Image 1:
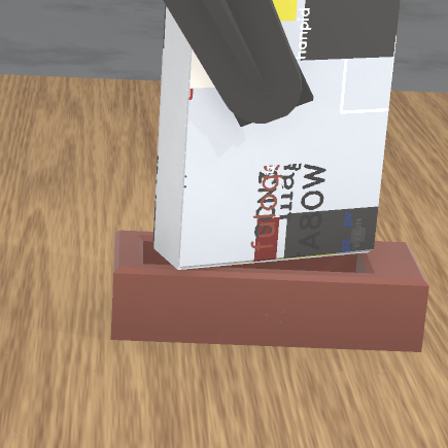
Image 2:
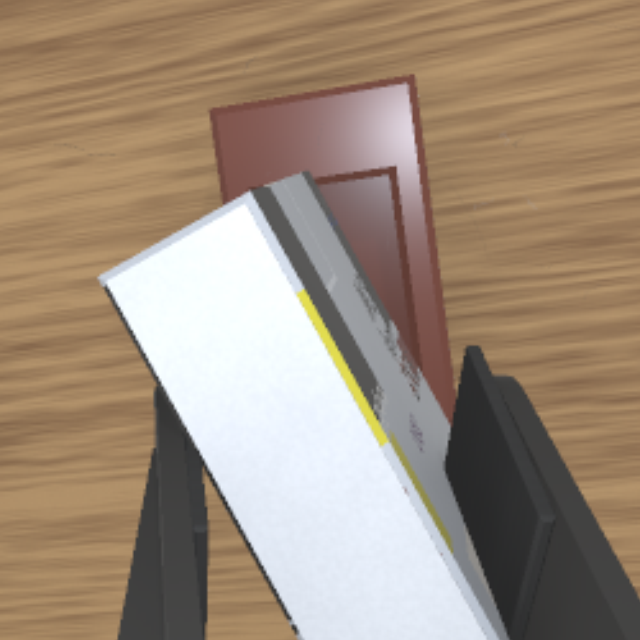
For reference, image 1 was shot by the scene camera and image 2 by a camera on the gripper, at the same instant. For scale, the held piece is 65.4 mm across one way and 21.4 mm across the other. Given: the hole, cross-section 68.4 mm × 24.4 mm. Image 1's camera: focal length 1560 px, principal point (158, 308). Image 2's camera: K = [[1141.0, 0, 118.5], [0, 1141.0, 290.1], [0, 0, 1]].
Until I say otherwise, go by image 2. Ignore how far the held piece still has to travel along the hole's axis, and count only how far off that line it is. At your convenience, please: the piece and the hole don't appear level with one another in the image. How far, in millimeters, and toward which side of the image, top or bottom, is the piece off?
Toward the top, 3 mm
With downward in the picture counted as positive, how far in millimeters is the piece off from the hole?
-3 mm
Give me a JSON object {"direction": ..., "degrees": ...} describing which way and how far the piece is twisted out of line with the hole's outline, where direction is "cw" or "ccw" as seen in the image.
{"direction": "ccw", "degrees": 21}
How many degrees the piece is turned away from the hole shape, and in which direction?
21° counterclockwise
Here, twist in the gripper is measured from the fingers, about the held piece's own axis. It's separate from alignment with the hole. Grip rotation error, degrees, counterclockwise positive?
+28°
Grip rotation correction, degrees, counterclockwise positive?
-28°
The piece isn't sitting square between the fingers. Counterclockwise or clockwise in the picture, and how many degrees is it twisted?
Counterclockwise, 28°
